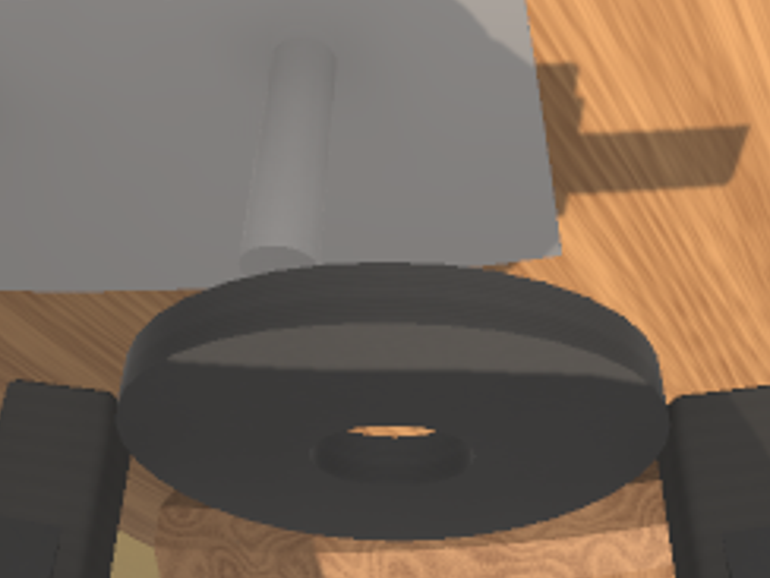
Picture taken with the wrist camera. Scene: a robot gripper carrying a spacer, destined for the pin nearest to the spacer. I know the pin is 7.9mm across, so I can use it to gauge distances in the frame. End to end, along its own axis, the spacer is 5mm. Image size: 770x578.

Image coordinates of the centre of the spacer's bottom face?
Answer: [392, 405]
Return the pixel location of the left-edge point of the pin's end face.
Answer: [238, 264]
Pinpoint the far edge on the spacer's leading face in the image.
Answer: [375, 496]
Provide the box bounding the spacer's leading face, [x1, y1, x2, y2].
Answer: [126, 259, 657, 496]
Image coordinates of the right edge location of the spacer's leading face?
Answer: [649, 404]
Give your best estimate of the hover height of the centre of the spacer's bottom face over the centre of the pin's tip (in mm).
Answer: 17.1 mm
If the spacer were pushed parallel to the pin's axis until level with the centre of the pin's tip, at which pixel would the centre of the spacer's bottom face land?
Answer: [395, 244]
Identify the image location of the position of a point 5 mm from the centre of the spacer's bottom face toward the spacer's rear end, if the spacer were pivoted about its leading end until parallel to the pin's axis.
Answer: [392, 458]
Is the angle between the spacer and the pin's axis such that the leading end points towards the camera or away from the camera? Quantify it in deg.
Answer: 0.0°
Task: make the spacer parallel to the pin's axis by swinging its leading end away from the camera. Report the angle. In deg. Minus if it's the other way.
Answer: 0.0
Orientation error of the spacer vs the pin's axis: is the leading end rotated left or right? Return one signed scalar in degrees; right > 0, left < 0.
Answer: -0.1
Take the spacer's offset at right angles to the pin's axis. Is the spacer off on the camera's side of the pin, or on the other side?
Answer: the camera's side
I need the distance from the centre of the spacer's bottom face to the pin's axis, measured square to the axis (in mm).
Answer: 12.2 mm
